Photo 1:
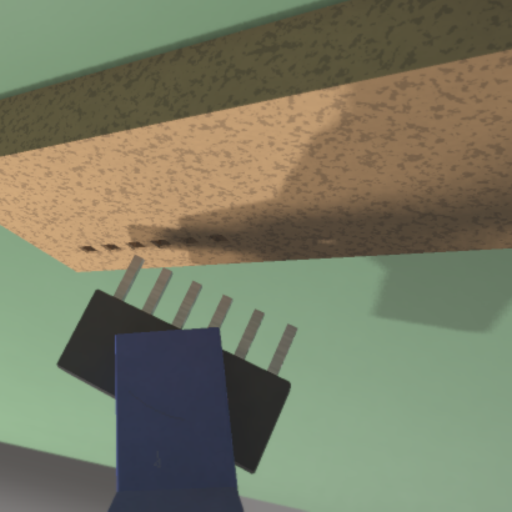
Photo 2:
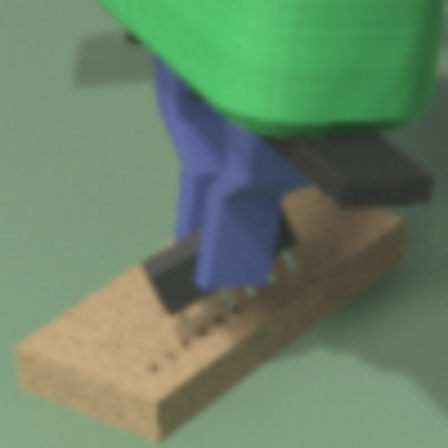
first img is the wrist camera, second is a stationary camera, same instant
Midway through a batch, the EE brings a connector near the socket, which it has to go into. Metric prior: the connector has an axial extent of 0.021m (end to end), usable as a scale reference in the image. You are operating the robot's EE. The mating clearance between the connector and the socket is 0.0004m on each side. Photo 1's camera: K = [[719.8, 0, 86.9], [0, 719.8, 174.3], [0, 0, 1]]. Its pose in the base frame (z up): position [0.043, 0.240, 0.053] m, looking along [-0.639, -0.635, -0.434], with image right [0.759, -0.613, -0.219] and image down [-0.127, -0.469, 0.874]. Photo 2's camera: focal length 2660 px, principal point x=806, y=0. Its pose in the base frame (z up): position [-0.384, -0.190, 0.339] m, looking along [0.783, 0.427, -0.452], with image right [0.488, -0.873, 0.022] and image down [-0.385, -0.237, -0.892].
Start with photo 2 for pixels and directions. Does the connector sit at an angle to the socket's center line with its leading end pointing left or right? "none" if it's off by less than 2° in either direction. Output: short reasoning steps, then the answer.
Leading end at x=241, y=298
10 mm back along its center line: x=226, y=267
If it were straight, that would be at x=237, y=259
The difference has a component of 11.6 px left
At about 4.74 px/mm, that's 11.6 / 4.74 = 2.4 mm
Its tail end leans asin(2.4 / 10) = 14° that way, so its leading end points right
So: right
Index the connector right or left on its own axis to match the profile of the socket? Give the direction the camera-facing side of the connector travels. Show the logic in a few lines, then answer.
Across its leading end, its midline runs from x=186, y=331 to x=295, y=266
Matched to the socket, that would run from x=203, y=342 to x=277, y=256
So it's rolled about 27° left
So: right
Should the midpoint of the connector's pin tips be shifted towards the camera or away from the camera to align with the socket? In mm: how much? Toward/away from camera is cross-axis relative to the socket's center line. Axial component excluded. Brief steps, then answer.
Photo 2: leading end at x=241, y=298, socket at x=195, y=337
Photo 1: leading end at x=212, y=290, socket at x=149, y=245
Let g be the gap along the axis, d the offset away from photo 2's camera, and s the offset to the right in photo 2
s ≈ 10.4 mm
In photo 2 it looks 7.1 mm out along the axis: 0.83 g + 0.55 d - 0.01 s = 7.1
In photo 1 it looks 4.8 mm out along the axis: 0.93 g - 0.36 d + 0.05 s = 4.8
Solving: g = 6.1 mm, d = 3.9 mm
So: towards, 3.9 mm
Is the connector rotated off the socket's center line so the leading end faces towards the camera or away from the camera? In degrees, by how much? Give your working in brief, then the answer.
Leading end at x=241, y=298
10 mm back along its center line: x=226, y=267
If it were straight, that would be at x=237, y=259
The difference has a component of 4.3 px towards the camera
At about 2.46 px/mm, that's 4.3 / 2.46 = 1.7 mm
Its tail end leans asin(1.7 / 10) = 10° that way, so its leading end points away from the camera
So: away, 10°
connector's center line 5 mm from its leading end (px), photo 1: x=198, y=319
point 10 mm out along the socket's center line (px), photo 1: x=137, y=304
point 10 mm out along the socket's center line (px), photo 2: x=191, y=298
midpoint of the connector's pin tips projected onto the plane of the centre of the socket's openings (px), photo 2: x=243, y=322
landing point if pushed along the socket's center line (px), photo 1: x=218, y=253
